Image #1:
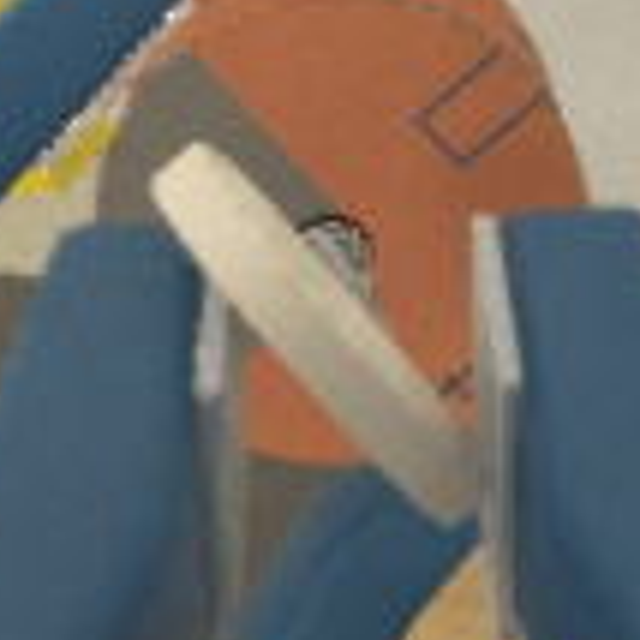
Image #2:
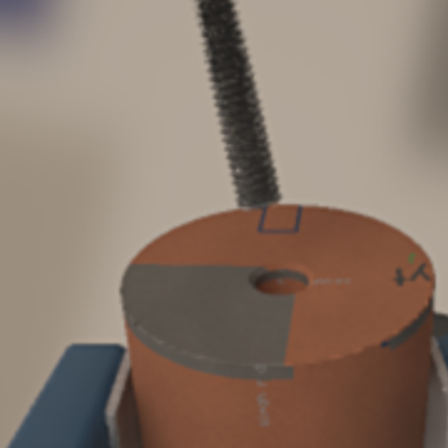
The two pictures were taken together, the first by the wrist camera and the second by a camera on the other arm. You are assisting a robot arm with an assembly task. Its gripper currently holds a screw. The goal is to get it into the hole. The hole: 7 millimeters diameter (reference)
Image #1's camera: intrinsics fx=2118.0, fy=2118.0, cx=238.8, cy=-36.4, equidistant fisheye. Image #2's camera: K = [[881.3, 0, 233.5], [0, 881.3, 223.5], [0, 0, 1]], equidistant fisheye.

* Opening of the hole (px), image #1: (333,257)
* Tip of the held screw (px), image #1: (332,258)
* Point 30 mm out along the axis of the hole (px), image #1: (332,402)
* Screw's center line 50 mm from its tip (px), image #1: (325,354)
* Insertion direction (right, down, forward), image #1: [0.04, -0.20, 0.98]
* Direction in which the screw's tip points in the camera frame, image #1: [0.05, 0.04, 1.00]
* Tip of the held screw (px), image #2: (260,203)
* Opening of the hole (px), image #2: (281,278)
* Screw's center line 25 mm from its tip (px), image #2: (215,6)
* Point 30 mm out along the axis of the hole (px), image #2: (270,49)
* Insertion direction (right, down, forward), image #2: [0.06, 0.89, 0.45]
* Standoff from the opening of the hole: 9.5 mm
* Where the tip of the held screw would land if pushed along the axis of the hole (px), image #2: (263,269)
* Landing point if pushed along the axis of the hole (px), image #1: (332,219)

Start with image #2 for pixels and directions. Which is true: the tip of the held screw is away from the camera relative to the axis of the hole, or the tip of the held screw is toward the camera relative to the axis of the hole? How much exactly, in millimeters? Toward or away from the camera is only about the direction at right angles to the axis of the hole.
Away, 2.4 mm

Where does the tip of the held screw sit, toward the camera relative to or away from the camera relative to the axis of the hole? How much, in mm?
Away, 2.4 mm

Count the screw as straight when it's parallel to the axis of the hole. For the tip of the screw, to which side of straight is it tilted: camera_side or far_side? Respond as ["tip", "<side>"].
["tip", "camera_side"]

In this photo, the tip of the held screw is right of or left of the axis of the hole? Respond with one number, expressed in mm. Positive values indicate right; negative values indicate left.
-2.2

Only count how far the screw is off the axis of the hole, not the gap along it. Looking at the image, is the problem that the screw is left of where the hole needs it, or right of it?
It's left of it.

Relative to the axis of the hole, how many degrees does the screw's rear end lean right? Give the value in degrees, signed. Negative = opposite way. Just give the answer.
-9

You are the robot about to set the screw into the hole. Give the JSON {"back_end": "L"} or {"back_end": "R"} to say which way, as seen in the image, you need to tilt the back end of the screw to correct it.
{"back_end": "R"}
